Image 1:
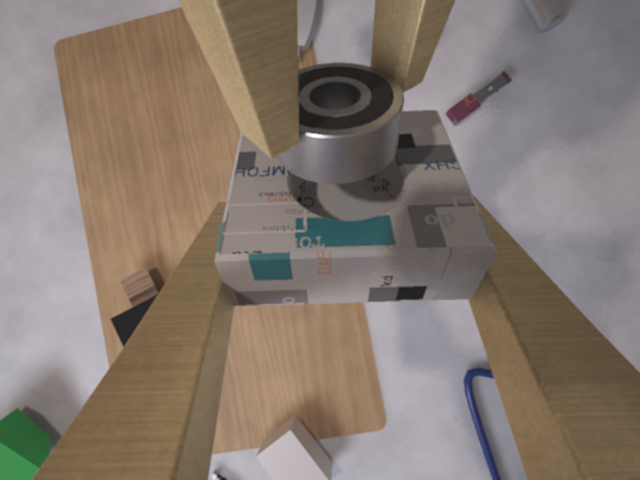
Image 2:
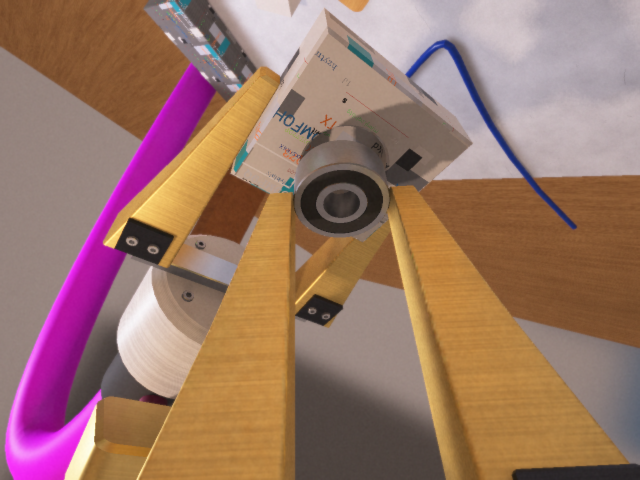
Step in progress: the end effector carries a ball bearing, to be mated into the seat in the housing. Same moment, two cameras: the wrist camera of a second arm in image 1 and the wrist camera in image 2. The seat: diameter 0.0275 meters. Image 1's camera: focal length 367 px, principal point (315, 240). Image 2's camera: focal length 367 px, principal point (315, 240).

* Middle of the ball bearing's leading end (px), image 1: (335, 141)
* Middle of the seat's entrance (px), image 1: (347, 176)
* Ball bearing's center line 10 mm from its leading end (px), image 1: (334, 100)
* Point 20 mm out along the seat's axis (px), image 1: (350, 99)
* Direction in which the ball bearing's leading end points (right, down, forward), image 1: [0.05, 0.62, 0.78]
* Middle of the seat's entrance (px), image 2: (344, 166)
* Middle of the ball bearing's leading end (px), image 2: (339, 180)
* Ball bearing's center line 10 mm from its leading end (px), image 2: (341, 201)
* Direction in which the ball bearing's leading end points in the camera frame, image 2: [0.00, -0.71, 0.70]
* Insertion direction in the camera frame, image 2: [-0.03, -0.70, 0.71]
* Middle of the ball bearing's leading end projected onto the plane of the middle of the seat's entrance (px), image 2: (337, 161)
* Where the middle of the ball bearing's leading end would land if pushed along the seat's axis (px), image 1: (335, 176)
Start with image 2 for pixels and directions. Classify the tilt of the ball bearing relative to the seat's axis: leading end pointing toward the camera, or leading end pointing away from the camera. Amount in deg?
0 deg
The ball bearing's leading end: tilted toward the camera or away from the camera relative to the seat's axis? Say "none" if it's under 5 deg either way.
none
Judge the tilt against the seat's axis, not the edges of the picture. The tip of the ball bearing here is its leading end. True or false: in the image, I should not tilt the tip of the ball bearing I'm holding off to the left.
False
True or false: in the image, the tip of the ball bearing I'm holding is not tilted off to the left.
True
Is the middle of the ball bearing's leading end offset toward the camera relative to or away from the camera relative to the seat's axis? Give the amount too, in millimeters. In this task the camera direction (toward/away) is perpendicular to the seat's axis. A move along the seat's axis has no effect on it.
2.2 mm toward
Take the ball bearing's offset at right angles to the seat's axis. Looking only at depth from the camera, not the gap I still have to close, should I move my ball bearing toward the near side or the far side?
Toward the far side.
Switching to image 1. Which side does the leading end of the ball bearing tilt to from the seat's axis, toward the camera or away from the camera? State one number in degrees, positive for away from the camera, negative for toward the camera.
+2
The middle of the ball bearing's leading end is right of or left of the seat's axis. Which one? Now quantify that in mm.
2.9 mm left
